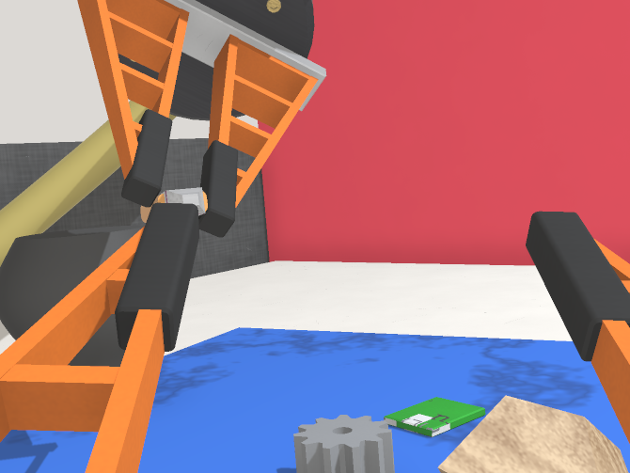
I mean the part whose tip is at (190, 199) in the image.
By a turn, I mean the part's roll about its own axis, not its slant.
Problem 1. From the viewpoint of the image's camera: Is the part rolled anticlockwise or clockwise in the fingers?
Anticlockwise
